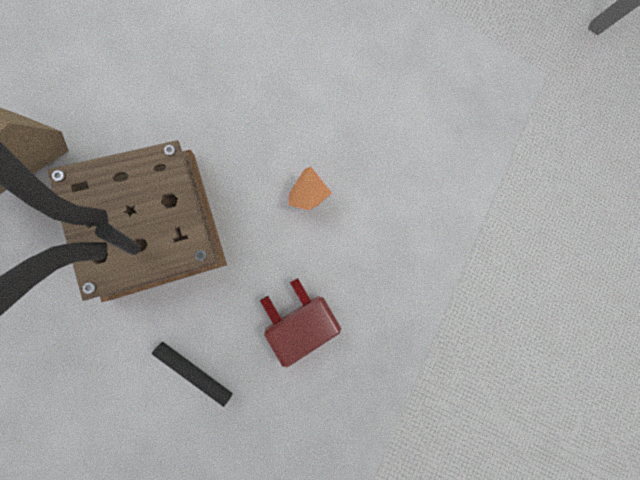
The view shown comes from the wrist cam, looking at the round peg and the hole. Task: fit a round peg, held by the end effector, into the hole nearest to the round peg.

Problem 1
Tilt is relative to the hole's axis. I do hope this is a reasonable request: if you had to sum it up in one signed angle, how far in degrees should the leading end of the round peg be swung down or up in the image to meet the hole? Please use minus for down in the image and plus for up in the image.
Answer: +9°
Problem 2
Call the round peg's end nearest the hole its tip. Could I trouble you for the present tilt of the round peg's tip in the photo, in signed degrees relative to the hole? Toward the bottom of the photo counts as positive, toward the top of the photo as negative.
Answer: +9°
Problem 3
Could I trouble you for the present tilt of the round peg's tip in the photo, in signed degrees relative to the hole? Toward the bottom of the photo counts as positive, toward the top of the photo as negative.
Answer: +9°
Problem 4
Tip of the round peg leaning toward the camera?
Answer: No
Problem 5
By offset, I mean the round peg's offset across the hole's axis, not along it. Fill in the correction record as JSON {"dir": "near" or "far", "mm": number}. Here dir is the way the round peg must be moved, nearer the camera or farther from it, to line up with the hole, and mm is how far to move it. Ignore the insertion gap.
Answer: {"dir": "near", "mm": 1.3}
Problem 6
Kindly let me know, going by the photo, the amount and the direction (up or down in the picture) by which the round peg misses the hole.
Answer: Down, 2.7 mm
